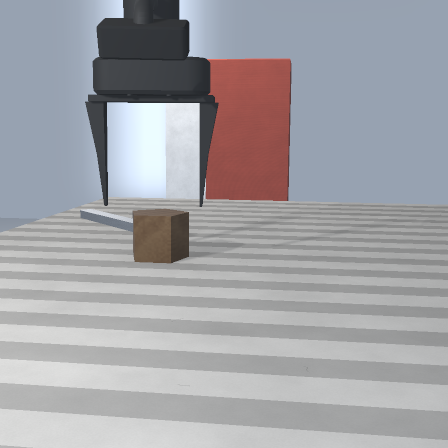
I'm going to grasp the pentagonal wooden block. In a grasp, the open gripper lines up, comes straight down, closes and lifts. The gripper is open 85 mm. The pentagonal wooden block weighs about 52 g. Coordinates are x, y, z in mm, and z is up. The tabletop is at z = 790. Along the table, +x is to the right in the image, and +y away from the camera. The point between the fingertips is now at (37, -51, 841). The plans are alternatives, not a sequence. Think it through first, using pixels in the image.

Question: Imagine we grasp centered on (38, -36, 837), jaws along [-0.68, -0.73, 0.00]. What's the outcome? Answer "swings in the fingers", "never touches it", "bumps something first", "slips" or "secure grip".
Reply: Open fingertips: (120, 212) and (189, 204)
Their height above the table: 47 mm
Way in: clear.
Between the pads: nothing. They close 4 mm short of it.
Answer: never touches it

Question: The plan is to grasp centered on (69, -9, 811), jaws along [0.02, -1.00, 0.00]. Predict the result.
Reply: Open fingertips: (192, 224) and (189, 238)
Their height above the table: 21 mm
Way in: clear.
The fingers overlap it by 22 mm from their tips.
They only catch its edge, so the first finger pushes it aside.
Answer: A finger catches its edge, and pushes it aside.

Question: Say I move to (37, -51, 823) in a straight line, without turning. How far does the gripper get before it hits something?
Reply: Path of the gripper's tip: (153, 206) to (153, 225)
Height above the table: 51 mm to 33 mm
Nothing is in the way.
Answer: All the way

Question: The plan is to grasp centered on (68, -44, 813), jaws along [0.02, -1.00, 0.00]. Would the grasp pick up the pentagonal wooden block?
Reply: Open fingertips: (188, 228) and (185, 243)
Their height above the table: 23 mm
Way in: clear.
The fingers overlap it by 20 mm from their tips.
They meet a corner or a slope.
That's too steep for friction to hold.
Answer: No
